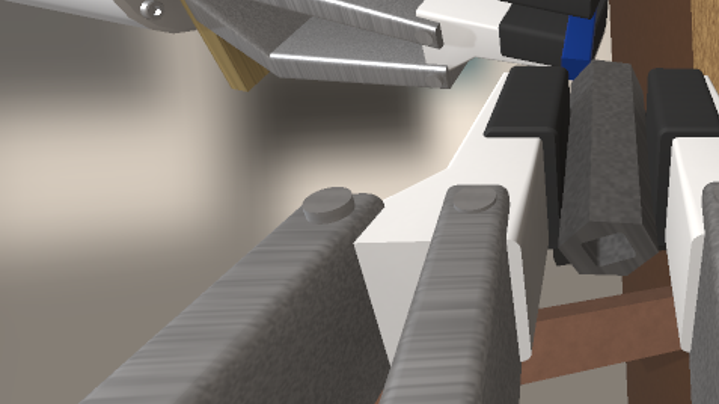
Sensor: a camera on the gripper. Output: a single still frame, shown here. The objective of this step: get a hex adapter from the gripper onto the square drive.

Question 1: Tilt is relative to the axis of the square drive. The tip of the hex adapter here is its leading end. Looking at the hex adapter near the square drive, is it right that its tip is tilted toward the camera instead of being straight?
No
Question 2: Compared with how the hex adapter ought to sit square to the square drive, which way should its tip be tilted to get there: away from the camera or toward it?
Toward it
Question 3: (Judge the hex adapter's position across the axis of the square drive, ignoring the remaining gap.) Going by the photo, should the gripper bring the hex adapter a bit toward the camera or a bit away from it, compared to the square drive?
A bit away from the camera, 3.0 mm.
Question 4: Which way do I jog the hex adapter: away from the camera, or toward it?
away
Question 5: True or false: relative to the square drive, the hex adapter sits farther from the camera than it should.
False
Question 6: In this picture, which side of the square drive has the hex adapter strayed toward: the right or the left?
It has strayed toward the right.
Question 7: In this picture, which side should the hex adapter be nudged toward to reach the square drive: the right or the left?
It should be nudged toward the left.
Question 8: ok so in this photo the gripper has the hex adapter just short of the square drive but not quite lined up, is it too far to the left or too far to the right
too far to the right
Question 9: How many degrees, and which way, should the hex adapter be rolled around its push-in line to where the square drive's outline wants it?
26° clockwise.
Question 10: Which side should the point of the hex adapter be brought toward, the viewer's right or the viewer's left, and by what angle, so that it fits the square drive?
The viewer's right, 3°
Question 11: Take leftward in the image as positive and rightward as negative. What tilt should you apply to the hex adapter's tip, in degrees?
-3°
